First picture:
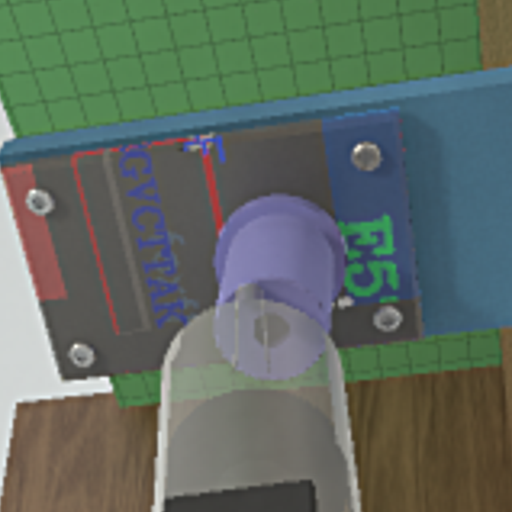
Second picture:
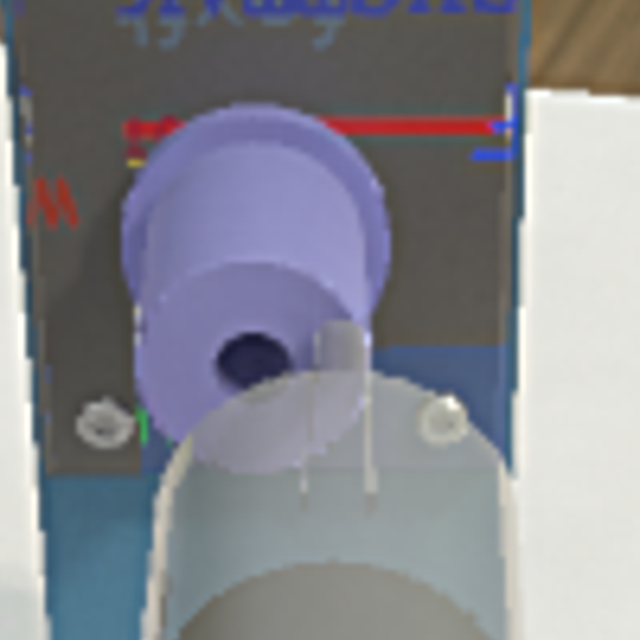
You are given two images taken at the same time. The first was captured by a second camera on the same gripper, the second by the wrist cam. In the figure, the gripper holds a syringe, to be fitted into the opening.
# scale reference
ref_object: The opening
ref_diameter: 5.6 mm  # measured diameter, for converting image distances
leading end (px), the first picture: (249, 294)
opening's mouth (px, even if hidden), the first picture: (271, 330)
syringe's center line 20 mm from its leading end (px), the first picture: (251, 364)
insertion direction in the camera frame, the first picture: [0.07, -0.61, 0.79]
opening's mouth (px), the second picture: (253, 369)
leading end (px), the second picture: (340, 342)
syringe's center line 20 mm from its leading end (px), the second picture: (337, 494)
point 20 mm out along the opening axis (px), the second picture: (250, 497)
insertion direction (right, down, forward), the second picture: [-0.01, -0.59, 0.81]
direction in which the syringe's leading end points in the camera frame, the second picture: [0.01, -0.66, 0.75]
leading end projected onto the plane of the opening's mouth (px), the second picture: (340, 341)
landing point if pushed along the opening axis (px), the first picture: (249, 293)
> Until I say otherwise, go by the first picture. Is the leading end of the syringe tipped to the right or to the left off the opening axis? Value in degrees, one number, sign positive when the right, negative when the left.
-5
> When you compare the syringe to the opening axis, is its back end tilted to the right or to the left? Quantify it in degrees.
right, 5 degrees
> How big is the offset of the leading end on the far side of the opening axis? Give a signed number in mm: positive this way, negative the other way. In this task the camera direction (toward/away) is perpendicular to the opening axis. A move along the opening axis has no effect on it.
-5.3
